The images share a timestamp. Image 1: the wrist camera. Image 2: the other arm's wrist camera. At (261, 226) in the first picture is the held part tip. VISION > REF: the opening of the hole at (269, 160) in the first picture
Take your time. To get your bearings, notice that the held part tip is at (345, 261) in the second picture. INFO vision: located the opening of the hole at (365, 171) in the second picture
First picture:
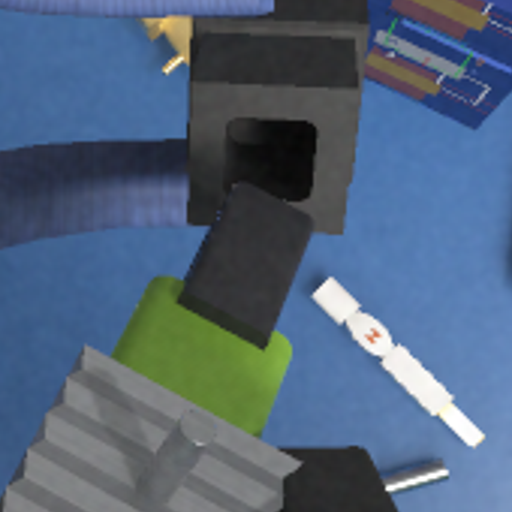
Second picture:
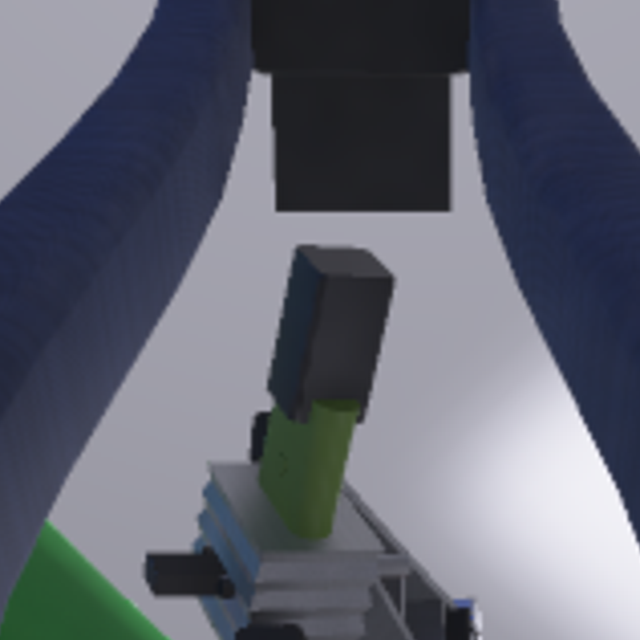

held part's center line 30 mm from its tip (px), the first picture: (166, 438)
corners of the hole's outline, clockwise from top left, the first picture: (226, 116), (318, 121), (311, 202), (222, 197)
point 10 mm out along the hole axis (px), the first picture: (266, 201)
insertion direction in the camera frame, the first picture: [0.20, -0.49, 0.85]
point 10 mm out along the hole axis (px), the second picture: (366, 251)
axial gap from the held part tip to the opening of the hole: 11.1 mm
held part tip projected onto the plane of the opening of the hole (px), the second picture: (343, 172)
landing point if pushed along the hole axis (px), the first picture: (265, 178)
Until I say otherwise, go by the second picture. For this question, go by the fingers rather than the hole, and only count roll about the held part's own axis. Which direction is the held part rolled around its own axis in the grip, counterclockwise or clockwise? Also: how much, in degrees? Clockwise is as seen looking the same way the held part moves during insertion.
clockwise, 18°
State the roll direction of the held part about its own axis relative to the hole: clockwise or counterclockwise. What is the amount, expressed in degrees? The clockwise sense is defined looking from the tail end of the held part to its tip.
clockwise, 23°
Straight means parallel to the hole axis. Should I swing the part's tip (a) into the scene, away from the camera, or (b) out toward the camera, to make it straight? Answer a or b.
b
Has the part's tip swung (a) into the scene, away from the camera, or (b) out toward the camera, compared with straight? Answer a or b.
a
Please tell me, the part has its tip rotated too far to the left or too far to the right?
Too far to the right.
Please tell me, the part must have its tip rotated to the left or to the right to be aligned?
To the left.
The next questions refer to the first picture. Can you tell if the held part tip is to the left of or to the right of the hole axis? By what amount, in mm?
left, 0.3 mm
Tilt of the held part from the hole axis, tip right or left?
right
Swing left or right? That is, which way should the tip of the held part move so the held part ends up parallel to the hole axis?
left
